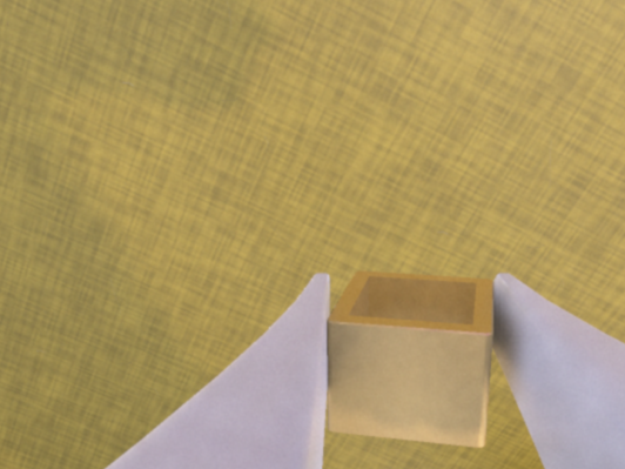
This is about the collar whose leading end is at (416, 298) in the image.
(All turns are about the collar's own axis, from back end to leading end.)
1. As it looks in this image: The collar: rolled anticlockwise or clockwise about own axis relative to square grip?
clockwise
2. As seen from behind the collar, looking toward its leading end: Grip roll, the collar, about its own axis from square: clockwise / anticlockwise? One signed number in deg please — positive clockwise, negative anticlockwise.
-11
